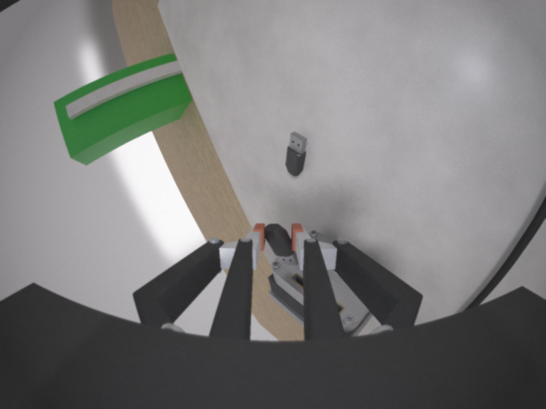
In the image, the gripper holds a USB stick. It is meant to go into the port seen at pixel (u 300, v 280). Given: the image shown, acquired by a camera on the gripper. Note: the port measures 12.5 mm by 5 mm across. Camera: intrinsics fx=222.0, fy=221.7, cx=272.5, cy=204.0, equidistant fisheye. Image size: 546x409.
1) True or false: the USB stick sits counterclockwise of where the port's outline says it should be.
True.

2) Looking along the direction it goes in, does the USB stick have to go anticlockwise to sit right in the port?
No

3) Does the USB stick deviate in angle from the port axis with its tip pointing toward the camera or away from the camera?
Toward

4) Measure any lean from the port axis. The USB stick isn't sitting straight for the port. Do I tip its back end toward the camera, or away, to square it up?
Toward

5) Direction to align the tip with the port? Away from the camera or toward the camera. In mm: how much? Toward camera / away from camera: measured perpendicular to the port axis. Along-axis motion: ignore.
Toward, 9.4 mm

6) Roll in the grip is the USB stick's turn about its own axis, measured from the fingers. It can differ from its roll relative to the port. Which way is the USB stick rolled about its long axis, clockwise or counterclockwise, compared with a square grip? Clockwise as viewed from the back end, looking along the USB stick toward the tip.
Clockwise

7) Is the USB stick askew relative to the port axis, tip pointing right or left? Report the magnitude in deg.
Right, 15°

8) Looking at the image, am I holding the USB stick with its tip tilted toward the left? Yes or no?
No
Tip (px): (291,262)
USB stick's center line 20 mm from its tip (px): (280,243)
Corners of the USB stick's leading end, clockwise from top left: (284,259), (300,260), (297,265), (282,264)
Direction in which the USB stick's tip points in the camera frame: [0.39, 0.78, 0.50]
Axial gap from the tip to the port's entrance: 10.0 mm
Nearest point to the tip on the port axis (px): (299,272)
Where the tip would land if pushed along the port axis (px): (292,270)
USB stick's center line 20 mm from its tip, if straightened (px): (289,243)
